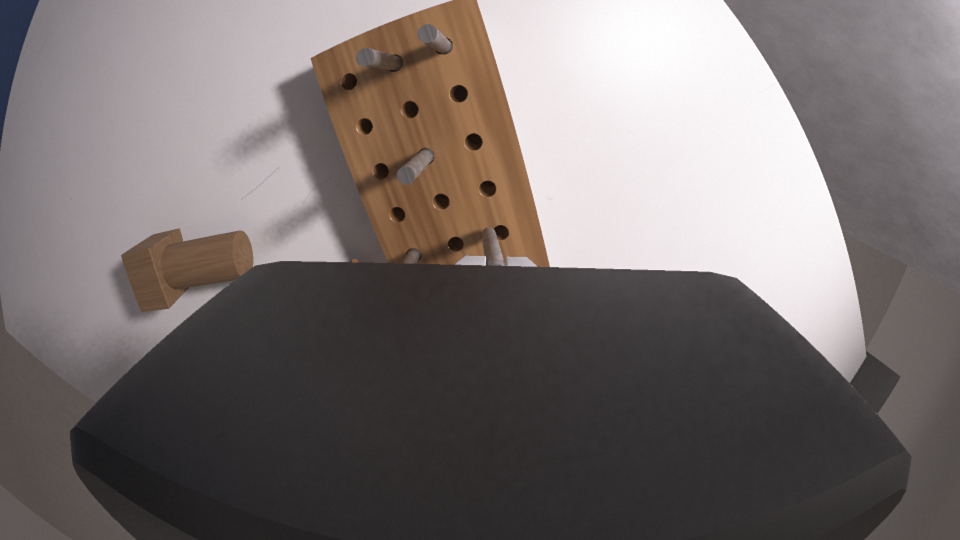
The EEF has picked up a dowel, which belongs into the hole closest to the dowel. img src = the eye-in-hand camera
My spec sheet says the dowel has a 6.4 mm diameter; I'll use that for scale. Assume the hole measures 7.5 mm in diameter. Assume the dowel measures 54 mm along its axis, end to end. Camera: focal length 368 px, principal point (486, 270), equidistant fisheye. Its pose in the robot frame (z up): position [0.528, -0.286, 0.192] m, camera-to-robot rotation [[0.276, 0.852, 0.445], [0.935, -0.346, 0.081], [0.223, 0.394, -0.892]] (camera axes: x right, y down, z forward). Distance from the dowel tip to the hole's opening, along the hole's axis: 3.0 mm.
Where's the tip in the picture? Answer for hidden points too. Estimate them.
(488, 234)

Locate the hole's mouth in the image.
(500, 232)

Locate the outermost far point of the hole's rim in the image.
(500, 240)

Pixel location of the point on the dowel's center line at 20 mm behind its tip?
(491, 245)

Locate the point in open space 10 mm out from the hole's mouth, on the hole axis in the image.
(500, 241)

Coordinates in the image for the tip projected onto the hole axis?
(500, 235)

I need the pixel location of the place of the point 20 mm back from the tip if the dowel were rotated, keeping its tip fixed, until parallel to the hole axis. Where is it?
(487, 253)

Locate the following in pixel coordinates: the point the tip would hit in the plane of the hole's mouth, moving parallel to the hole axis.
(488, 231)

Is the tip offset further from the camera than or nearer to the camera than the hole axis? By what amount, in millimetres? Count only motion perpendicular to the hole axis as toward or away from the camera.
0.5 mm nearer

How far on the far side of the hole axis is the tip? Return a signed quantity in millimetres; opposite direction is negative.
-0.5

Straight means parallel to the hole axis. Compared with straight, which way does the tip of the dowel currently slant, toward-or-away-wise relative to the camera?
Away from the camera

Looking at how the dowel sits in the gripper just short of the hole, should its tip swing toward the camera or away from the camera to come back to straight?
Its tip should swing 9° toward the camera.

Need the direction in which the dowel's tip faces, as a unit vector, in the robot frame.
[0.13, 0.15, -0.98]

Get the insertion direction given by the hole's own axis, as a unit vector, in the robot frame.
[0.00, 0.26, -0.97]

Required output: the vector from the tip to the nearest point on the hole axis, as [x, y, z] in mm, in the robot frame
[2.0, 4.9, 1.3]

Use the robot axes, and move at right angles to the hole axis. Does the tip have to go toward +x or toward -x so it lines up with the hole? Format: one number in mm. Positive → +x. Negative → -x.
2.0

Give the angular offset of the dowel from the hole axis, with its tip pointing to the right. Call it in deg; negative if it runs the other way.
-4
